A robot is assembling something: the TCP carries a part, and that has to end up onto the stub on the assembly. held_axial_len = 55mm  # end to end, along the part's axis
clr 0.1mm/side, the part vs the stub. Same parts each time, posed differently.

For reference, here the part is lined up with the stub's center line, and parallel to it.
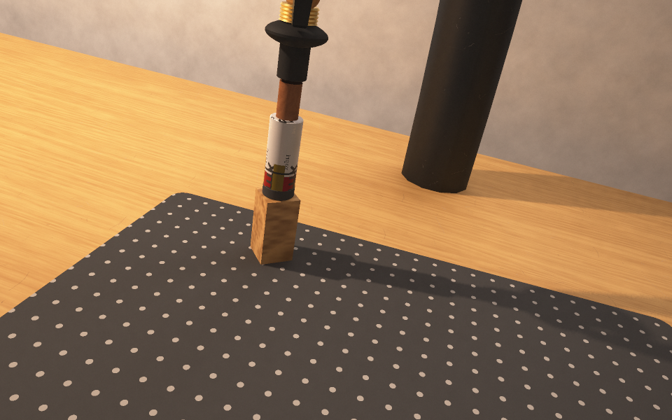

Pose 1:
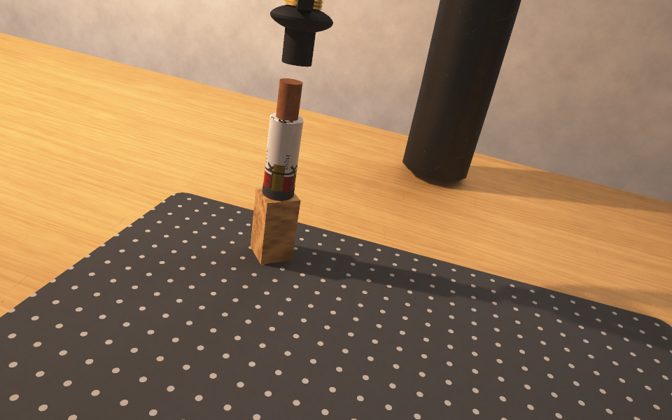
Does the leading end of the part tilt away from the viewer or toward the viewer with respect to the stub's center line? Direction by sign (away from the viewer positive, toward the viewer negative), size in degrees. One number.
-4
